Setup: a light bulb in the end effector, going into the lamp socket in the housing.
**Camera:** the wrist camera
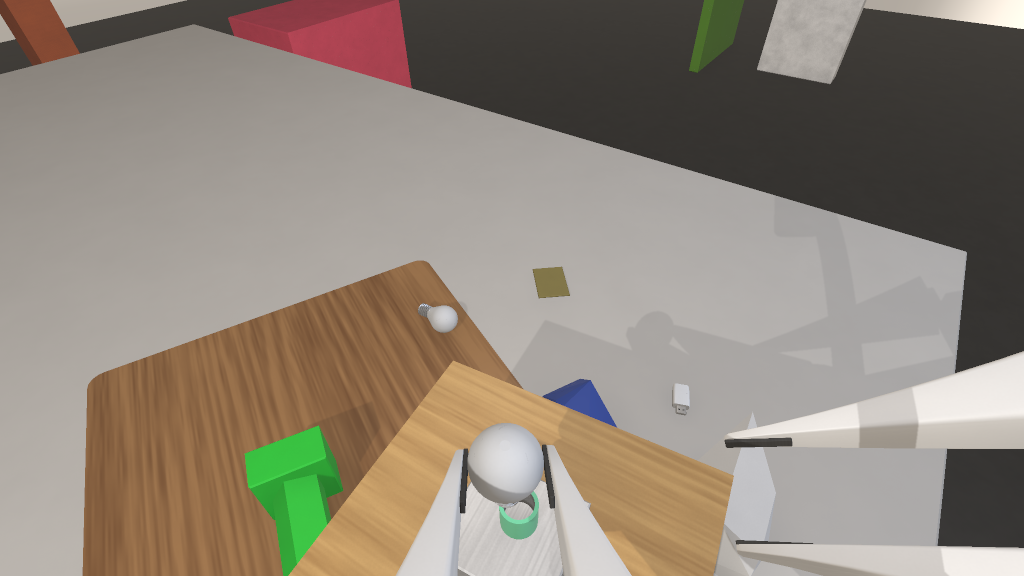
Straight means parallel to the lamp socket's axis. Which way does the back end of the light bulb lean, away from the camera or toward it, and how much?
Toward the camera, 5 degrees.
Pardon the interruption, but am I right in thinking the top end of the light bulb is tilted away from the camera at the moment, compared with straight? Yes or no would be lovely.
No
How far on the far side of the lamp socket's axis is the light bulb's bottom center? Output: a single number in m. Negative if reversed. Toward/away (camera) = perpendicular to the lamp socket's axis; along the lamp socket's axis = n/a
-0.0005
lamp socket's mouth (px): (518, 503)
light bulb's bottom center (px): (506, 492)
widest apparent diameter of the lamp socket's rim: 32 px
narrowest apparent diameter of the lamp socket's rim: 31 px
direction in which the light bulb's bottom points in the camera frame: [0.00, 0.67, 0.74]
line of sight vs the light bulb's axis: 20°
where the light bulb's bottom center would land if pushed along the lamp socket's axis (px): (507, 505)
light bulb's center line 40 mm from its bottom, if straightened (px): (504, 434)
